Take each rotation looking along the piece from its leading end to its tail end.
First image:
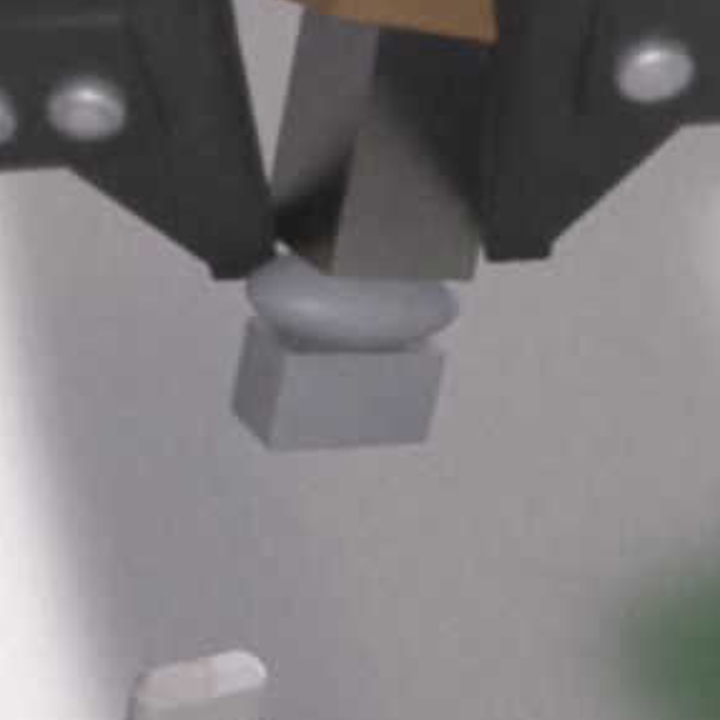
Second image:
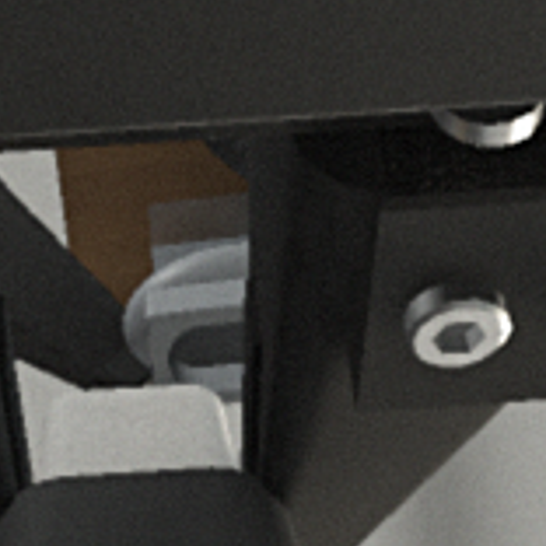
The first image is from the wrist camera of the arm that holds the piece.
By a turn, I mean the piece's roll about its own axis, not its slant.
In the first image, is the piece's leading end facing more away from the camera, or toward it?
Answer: away

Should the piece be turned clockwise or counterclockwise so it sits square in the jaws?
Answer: counterclockwise
